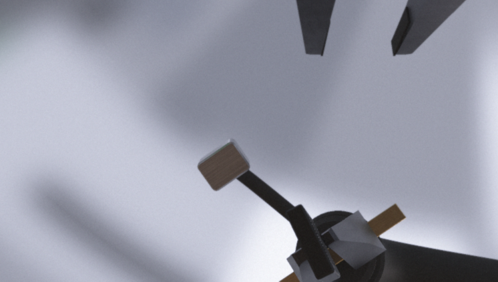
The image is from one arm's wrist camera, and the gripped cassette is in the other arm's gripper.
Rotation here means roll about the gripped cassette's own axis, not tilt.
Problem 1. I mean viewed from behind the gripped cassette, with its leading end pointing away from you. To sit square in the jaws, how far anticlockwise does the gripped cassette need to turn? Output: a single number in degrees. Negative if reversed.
-7

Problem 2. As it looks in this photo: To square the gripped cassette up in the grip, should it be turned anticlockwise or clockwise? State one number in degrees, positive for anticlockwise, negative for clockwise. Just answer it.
7

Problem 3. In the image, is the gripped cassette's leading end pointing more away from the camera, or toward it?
Toward

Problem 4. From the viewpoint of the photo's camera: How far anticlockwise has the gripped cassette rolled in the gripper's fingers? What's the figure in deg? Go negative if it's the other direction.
-7
